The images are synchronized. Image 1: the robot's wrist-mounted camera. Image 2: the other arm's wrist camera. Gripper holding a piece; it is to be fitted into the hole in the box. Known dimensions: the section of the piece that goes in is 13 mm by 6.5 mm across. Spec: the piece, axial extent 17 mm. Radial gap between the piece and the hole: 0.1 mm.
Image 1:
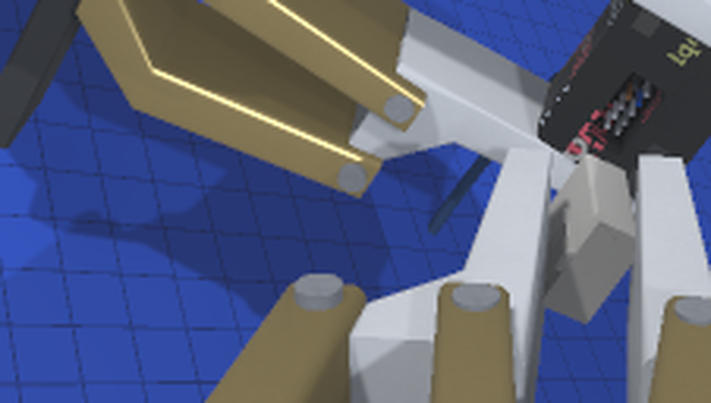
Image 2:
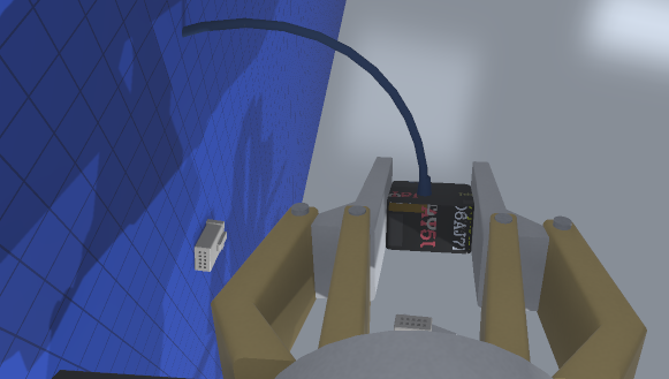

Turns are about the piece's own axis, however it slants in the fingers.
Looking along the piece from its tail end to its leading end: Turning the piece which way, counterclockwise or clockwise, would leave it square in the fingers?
counterclockwise

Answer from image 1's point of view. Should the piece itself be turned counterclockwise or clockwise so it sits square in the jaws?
counterclockwise
